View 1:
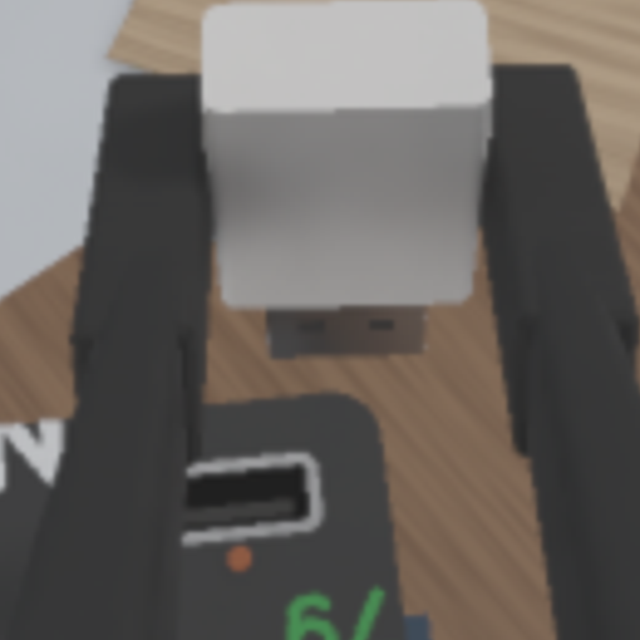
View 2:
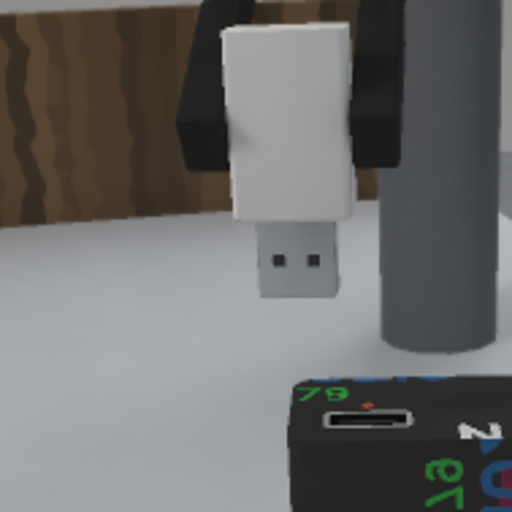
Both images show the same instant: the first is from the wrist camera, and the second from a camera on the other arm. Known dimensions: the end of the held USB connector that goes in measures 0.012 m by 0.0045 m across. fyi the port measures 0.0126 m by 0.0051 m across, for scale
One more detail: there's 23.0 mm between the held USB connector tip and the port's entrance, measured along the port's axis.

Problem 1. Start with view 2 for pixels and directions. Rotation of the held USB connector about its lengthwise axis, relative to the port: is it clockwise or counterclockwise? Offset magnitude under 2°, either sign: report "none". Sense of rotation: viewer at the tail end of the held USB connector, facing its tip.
clockwise
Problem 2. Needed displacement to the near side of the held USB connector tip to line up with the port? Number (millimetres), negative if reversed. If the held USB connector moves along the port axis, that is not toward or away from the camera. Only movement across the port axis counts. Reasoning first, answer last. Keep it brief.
View 2: tip at [300, 292], port at [368, 419]
View 1: tip at [345, 331], port at [235, 498]
Let g be the gap along the axis, d the offset away from view 2's camera, and s the offset to the right in view 2
s ≈ -10.2 mm
In view 2 it looks 19.8 mm out along the axis: 0.93 g + 0.38 d + 0.01 s = 19.8
In view 1 it looks 11.1 mm out along the axis: 0.36 g - 0.93 d + 0.04 s = 11.1
Solving: g = 22.8 mm, d = -3.5 mm
Answer: -3.5
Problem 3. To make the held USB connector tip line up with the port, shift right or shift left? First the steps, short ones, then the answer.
Tip at [300, 292], port at [368, 419]
Gap along the axis ≈ 23.0 mm
Pushed straight in, it lands at [305, 429]
Its miss has a component of 62.7 px left
Scale that way ≈ 6.15 px/mm
Offset = 62.7 / 6.15 = 10.2 mm
Answer: right
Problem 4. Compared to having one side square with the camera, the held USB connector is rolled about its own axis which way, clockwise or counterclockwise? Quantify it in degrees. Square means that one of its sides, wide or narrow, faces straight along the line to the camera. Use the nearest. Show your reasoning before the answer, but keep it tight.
Across its tip, its midline runs from [261, 293] to [338, 292]
Square to the camera, that would run from [261, 294] to [338, 290]
So it's rolled about 8° clockwise
Answer: clockwise, 8°
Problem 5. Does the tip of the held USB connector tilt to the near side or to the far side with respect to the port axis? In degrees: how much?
far side, 1°
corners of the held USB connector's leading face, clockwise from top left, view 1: [267, 307], [421, 303], [424, 356], [268, 360]
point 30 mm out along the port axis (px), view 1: [212, 351]
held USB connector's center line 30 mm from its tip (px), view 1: [345, 131]
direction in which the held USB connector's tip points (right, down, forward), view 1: [0.00, 0.55, 0.84]
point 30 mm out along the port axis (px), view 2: [364, 240]
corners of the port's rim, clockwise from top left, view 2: [329, 414], [406, 412], [407, 424], [329, 426]
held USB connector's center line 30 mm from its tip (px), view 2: [289, 94]
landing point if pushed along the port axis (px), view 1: [348, 444]
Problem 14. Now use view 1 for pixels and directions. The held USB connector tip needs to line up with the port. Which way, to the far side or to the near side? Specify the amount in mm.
near side, 3.9 mm
